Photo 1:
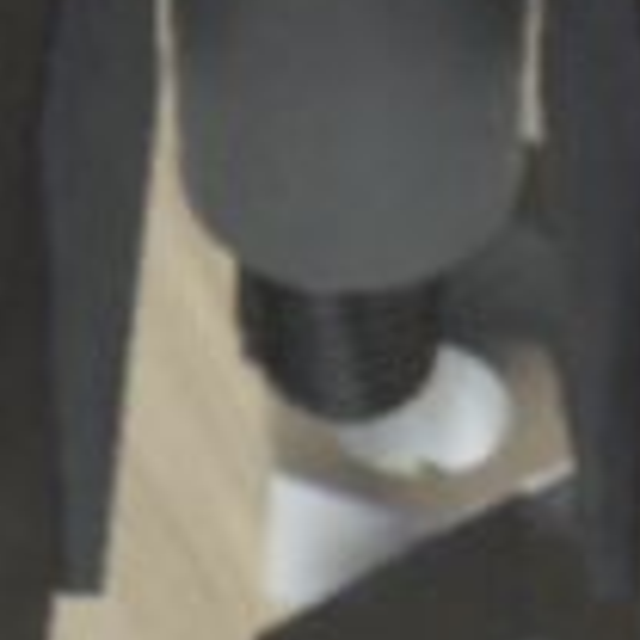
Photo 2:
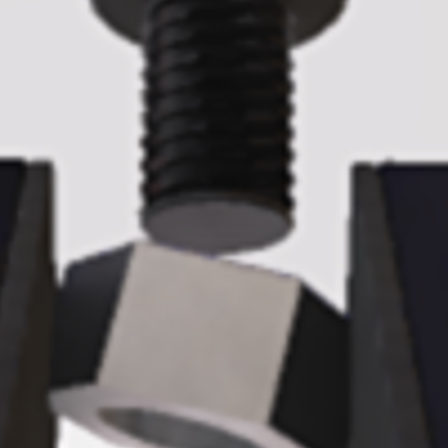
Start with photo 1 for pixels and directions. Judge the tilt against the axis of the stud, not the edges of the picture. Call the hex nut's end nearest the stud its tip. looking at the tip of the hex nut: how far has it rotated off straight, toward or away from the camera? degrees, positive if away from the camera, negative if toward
+14°
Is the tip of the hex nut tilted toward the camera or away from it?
away
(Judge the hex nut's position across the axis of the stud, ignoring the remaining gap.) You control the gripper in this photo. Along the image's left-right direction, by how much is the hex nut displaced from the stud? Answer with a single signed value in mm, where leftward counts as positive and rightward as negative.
-3.6 mm
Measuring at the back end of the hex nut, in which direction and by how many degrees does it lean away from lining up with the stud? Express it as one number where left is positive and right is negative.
+2°
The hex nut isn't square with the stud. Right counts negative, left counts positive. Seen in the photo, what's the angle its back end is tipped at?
2°
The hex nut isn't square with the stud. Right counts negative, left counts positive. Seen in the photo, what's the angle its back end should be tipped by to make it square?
-2°
